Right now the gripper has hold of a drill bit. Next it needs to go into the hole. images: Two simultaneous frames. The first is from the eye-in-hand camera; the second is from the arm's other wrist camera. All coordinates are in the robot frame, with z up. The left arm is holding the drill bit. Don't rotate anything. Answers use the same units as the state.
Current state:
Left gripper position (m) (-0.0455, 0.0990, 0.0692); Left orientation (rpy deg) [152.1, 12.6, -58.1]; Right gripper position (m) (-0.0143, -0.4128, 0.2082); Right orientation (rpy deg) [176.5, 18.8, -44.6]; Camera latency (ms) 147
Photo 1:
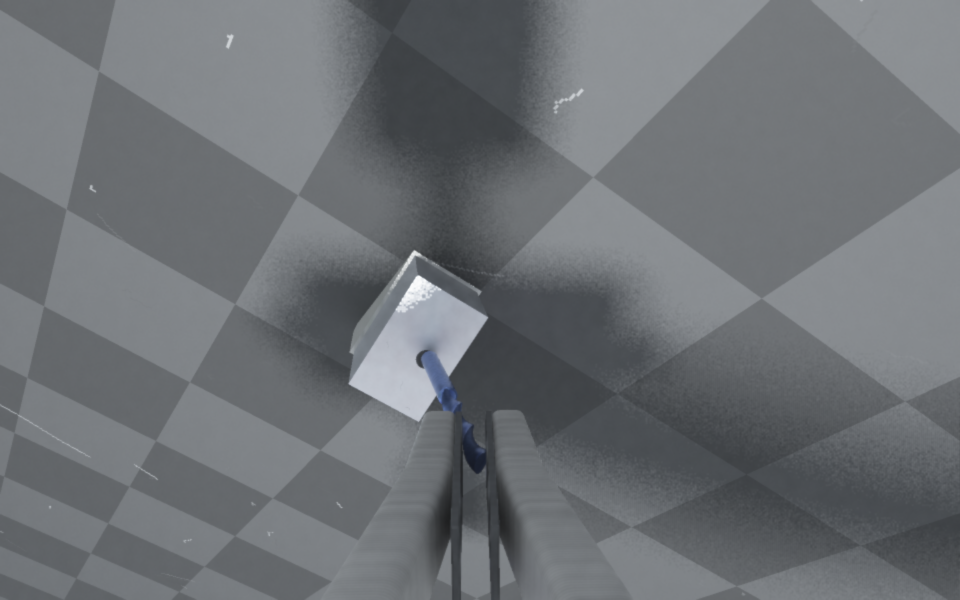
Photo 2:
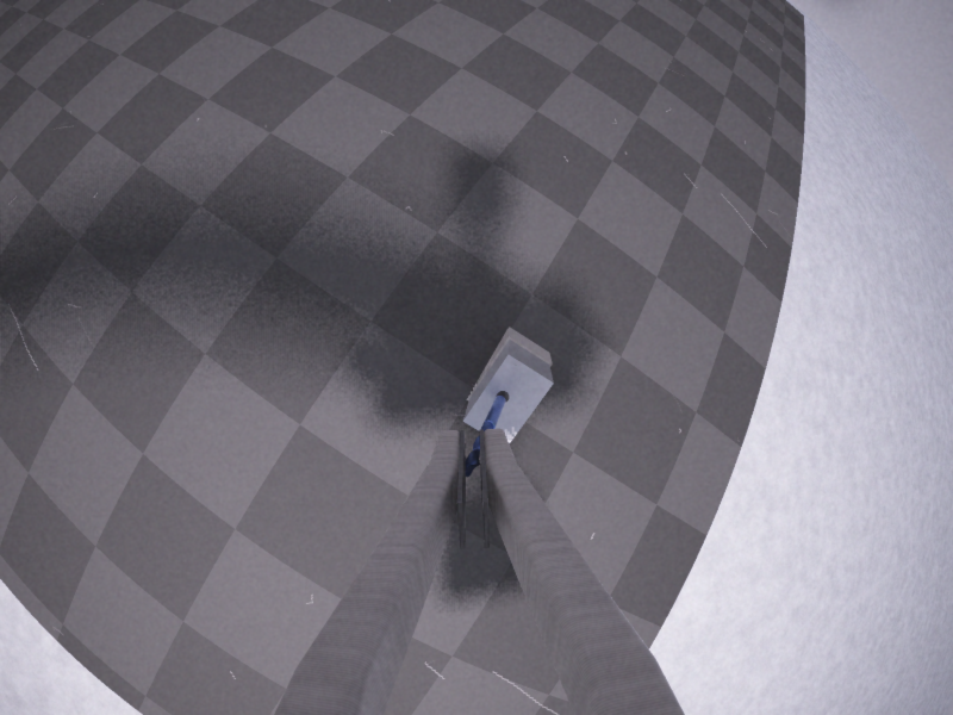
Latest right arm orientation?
[176.5, 18.8, -44.6]
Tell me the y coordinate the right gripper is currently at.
-0.4128 m
